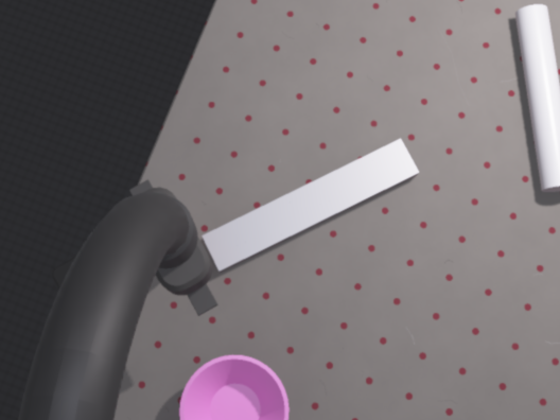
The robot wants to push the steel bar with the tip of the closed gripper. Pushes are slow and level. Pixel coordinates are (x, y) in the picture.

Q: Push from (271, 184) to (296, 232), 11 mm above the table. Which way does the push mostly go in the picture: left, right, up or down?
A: down

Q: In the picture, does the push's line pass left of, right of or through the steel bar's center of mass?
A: Left of it

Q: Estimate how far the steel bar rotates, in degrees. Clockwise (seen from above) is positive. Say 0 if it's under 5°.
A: -21
